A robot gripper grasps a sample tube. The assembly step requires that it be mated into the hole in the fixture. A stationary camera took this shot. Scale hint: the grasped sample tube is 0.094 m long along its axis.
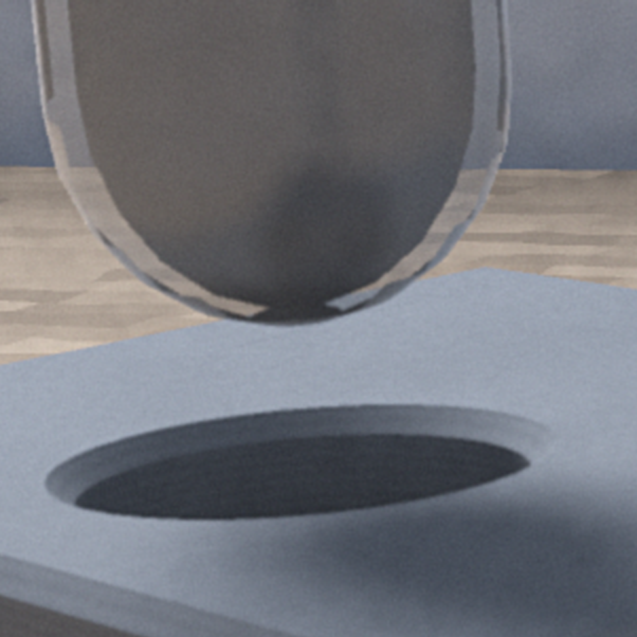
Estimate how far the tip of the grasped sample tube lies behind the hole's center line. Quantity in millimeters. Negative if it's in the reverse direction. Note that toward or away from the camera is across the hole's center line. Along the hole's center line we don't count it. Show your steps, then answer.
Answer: Lower end at (297, 314), hole at (301, 458)
Gap along the axis ≈ 8.6 mm
Pushed straight in, it lands at (312, 479)
Its miss has a component of 21.9 px toward the viewer
Scale that way ≈ 4.11 px/mm
Offset = 21.9 / 4.11 = 5.3 mm
=> -5.3
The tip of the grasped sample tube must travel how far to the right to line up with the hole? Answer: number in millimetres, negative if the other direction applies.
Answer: -0.4
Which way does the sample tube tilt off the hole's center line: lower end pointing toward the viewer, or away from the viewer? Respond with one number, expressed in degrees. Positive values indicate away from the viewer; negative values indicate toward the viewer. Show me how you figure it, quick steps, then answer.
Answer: If it were straight, the sample tube would be seen about 80° from end-on
It's seen about 76° from end-on
Its back end leans 80 - 76 = 4° toward the viewer, so its lower end points away from the viewer
=> 4
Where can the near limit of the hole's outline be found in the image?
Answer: (306, 509)
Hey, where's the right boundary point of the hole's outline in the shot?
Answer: (529, 439)
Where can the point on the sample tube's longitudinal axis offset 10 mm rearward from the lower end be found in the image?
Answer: (280, 119)
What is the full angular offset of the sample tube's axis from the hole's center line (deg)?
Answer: 4°
